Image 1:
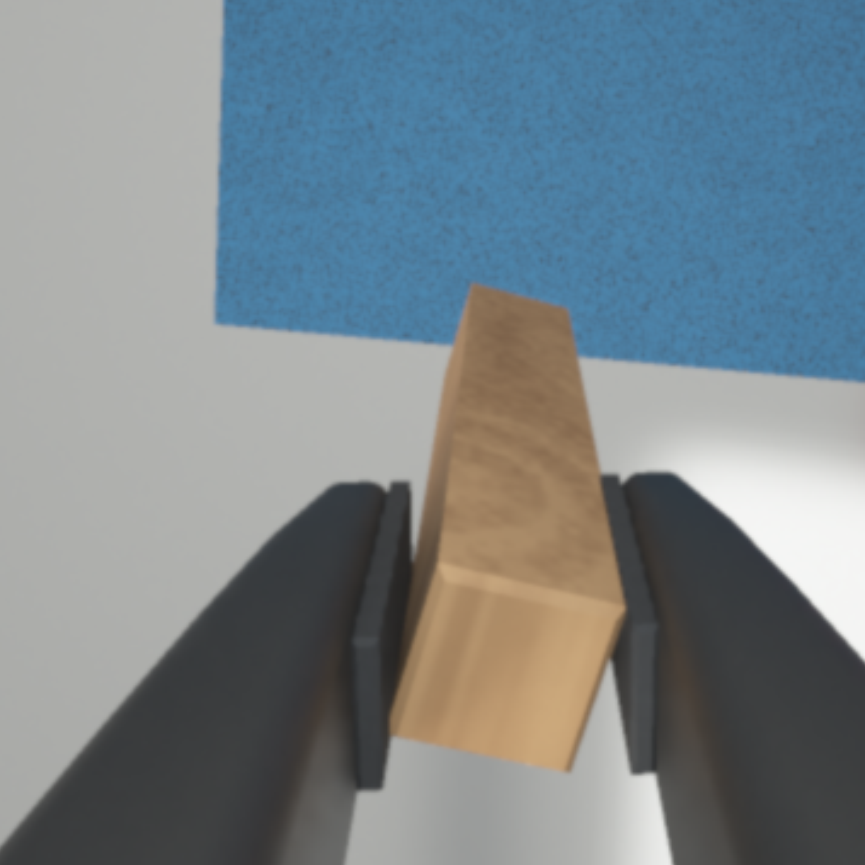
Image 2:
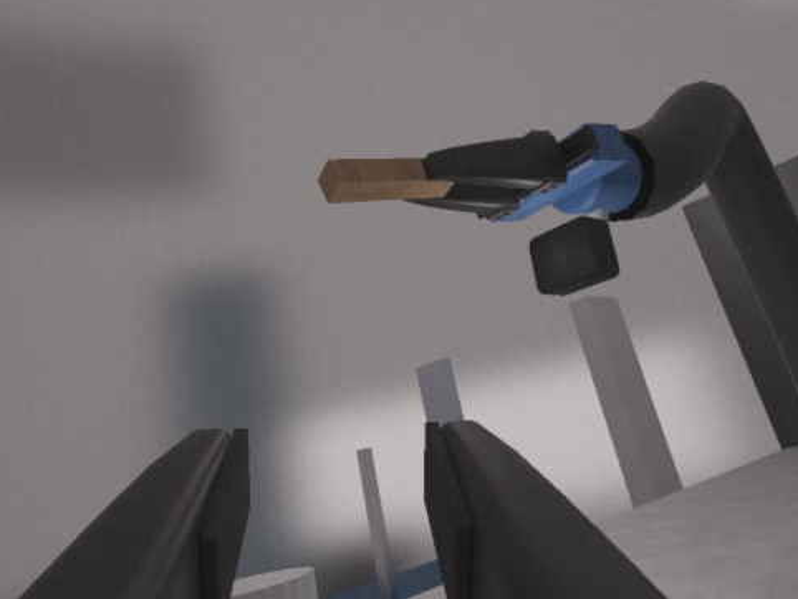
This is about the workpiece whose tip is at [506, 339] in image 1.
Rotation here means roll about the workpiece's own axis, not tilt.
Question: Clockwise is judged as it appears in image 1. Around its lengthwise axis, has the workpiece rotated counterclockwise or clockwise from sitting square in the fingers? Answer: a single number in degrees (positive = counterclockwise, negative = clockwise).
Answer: -17
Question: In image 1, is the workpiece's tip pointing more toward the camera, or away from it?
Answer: Away
